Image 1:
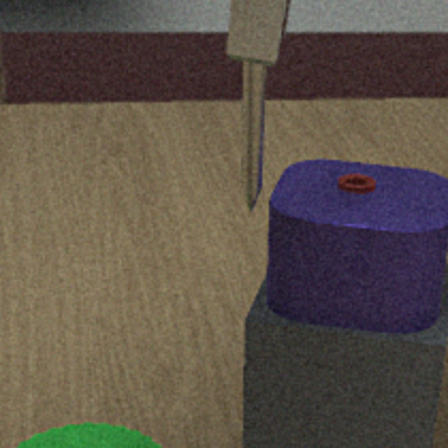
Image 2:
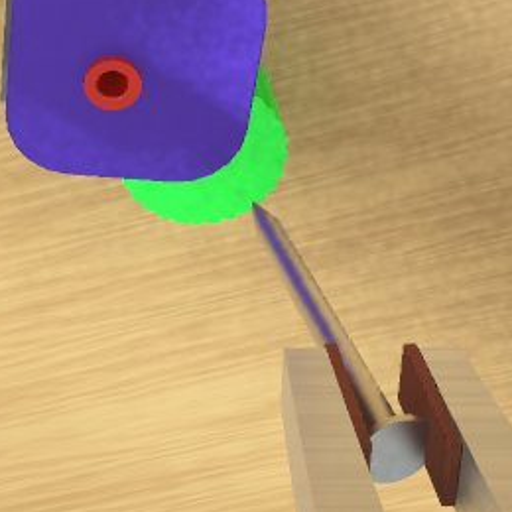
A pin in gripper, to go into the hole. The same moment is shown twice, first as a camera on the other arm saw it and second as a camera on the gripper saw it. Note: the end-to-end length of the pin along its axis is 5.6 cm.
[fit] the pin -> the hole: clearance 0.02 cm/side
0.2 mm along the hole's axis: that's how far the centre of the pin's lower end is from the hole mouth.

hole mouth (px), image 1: (357, 181)
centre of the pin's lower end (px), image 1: (250, 211)
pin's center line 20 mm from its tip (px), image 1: (252, 138)
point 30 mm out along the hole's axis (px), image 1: (366, 65)
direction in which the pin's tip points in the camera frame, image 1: [-0.07, 0.70, 0.71]
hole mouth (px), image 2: (112, 85)
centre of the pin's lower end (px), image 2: (253, 203)
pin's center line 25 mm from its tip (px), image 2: (305, 293)
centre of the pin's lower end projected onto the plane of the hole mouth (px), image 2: (252, 202)
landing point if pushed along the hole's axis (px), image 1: (250, 212)

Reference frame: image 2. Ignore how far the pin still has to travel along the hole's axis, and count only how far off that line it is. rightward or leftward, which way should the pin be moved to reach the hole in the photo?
leftward

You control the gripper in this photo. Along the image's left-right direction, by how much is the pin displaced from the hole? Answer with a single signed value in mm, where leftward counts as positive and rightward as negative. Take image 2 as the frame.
-22.2 mm

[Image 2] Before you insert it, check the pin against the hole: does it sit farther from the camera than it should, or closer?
Farther

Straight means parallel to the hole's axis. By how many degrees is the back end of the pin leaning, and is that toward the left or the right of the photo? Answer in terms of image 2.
11°, toward the right.
